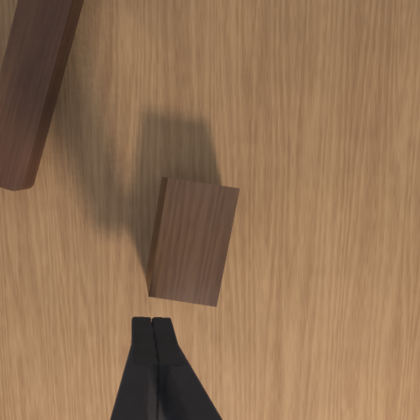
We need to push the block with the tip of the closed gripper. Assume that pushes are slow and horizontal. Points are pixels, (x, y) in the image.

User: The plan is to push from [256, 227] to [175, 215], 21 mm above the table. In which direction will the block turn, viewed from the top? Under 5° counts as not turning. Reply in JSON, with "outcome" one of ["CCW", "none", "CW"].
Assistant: {"outcome": "CCW"}
